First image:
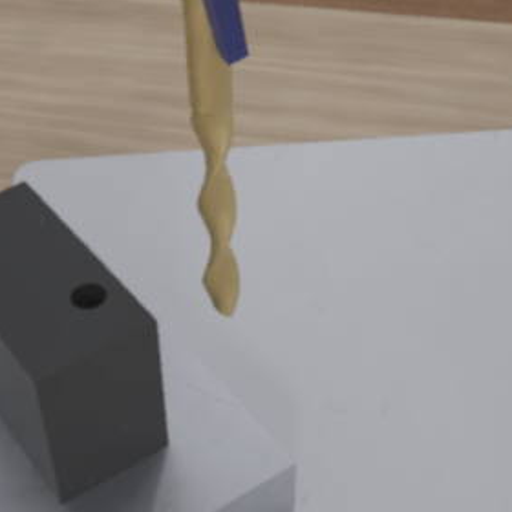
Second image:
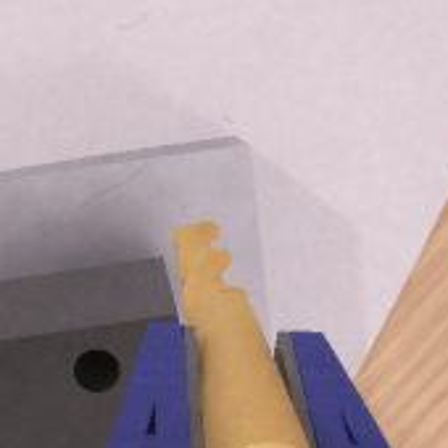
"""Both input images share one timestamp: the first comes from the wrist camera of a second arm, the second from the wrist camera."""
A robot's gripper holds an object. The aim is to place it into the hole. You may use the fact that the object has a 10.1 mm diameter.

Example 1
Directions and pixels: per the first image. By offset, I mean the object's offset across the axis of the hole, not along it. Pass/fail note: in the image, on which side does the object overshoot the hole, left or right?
Right

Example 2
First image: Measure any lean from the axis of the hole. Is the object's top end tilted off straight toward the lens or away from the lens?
Away from the lens, 2.0 degrees.

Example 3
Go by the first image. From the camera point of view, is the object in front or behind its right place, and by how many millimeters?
In front, 9.0 mm

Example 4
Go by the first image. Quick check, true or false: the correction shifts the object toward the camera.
False
